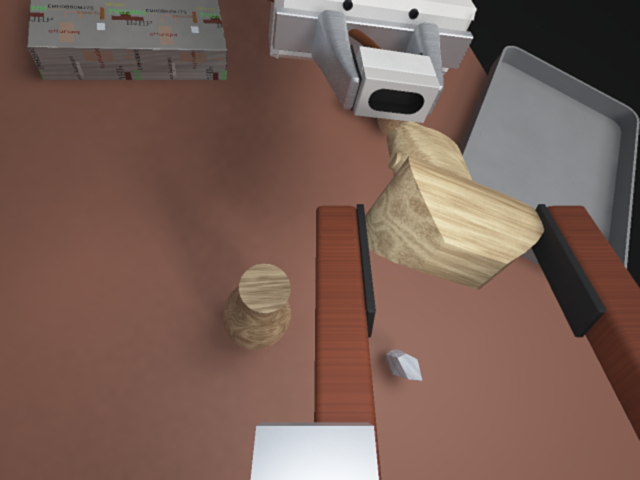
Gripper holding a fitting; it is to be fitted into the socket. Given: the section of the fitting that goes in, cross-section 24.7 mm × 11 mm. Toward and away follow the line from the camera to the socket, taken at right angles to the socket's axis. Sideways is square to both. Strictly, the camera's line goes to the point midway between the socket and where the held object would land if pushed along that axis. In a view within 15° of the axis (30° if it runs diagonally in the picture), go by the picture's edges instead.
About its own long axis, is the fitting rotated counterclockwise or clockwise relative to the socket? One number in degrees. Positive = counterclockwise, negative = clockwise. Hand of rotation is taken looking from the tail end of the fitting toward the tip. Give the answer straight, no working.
-15

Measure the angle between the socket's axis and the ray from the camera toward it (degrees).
39°

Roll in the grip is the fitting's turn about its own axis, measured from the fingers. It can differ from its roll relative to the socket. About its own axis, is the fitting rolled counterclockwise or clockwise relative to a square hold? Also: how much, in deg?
clockwise, 25°

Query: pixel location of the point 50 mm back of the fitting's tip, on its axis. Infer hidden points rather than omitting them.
(449, 227)

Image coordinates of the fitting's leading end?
(421, 139)

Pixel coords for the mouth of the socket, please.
(396, 102)

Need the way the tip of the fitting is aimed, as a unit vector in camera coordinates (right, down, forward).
[0.00, -0.72, 0.69]

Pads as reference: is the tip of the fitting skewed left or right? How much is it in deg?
0°

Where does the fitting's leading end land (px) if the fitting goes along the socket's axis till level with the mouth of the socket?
(409, 98)

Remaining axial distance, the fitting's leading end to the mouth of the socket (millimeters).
25.8 mm

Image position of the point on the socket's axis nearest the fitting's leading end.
(406, 142)

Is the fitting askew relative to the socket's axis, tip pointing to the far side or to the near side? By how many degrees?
far side, 10°

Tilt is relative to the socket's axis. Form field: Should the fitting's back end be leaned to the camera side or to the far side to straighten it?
The back end should be leaned 10° to the far side.
